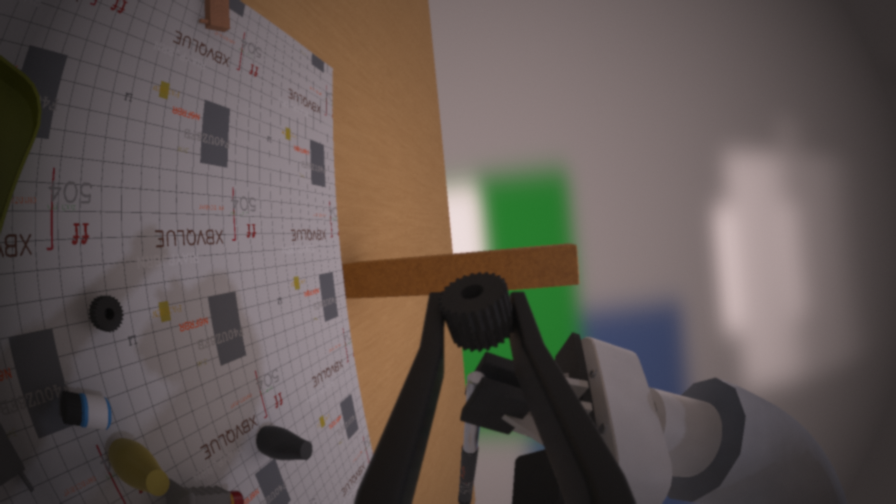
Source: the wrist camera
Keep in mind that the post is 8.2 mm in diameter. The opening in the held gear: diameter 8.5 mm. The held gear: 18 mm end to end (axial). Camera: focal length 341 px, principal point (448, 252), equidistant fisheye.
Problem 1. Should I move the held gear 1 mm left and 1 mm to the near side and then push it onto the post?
Not yet. Tilt the held gear's rear end 16° right and 2° to the far side, pivoting on its leading end. Then make that move, and slide it straight on.
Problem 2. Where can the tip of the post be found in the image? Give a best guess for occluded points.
(476, 377)
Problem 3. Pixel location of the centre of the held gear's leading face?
(483, 328)
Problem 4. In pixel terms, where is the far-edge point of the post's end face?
(477, 371)
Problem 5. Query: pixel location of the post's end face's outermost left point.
(468, 376)
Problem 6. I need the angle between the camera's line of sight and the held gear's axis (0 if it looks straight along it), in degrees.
50
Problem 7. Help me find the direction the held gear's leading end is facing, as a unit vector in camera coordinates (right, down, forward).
[0.28, 0.85, 0.44]
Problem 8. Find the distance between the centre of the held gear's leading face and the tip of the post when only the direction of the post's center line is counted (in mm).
27
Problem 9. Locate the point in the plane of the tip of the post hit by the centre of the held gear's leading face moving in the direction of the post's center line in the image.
(479, 376)
